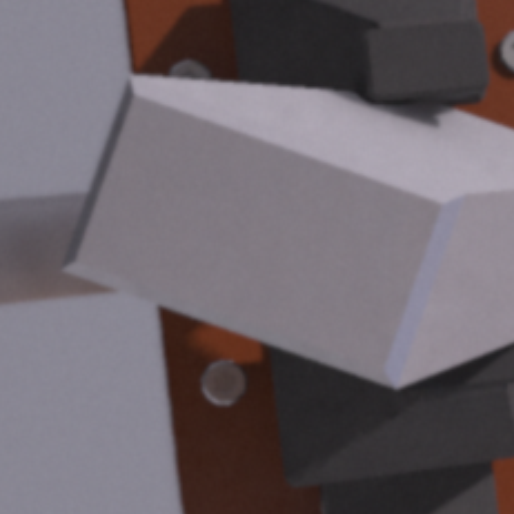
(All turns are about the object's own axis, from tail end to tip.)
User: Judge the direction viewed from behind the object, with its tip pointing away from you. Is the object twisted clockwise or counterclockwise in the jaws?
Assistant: counterclockwise
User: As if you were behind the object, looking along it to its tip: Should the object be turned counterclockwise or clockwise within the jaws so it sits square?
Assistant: clockwise
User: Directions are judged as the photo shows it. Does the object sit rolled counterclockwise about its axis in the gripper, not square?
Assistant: no
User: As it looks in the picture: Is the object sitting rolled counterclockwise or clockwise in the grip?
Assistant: clockwise
